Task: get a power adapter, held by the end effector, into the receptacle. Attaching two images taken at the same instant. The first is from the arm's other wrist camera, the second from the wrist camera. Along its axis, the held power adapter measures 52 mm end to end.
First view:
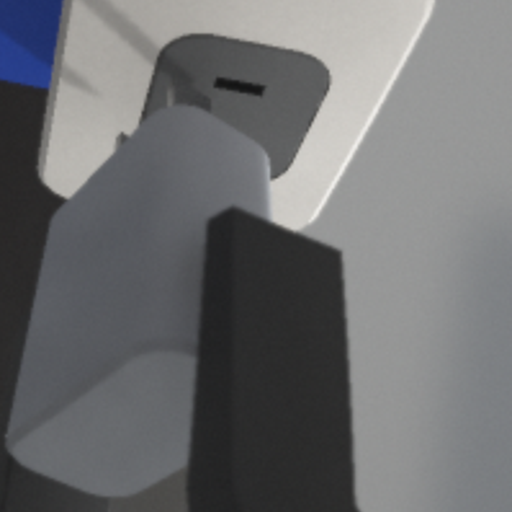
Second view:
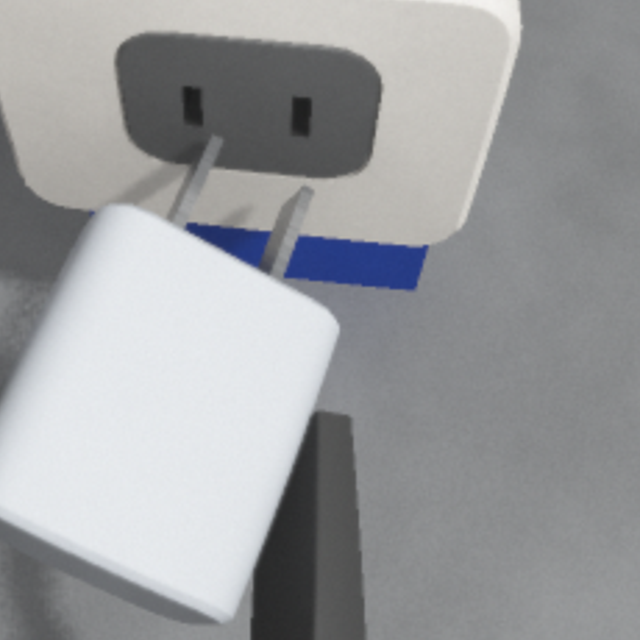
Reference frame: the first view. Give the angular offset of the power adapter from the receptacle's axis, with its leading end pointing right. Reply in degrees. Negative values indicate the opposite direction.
-1
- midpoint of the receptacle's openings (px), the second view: (246, 112)
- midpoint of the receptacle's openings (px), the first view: (228, 115)
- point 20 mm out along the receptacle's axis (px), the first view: (223, 232)
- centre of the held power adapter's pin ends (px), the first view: (162, 117)
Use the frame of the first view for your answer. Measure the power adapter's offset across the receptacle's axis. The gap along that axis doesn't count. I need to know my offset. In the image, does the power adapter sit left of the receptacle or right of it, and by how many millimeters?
Left of it, 9 mm
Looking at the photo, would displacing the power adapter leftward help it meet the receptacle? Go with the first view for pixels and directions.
No
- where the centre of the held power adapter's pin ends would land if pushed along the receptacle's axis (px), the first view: (163, 109)
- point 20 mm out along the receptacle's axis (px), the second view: (221, 259)
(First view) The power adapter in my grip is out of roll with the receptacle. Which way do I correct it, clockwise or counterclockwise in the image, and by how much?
Counterclockwise, by 25°.
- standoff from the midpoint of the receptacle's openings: 2 mm
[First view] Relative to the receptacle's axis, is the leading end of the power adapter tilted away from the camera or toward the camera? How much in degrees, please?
11° away
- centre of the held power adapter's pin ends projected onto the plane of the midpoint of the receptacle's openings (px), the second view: (256, 161)
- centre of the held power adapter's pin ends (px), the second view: (254, 171)
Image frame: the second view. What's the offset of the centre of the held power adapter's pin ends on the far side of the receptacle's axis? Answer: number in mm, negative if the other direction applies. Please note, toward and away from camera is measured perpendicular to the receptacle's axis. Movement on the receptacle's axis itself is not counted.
9
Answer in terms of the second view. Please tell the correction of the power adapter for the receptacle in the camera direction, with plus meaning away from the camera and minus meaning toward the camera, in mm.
-9 mm
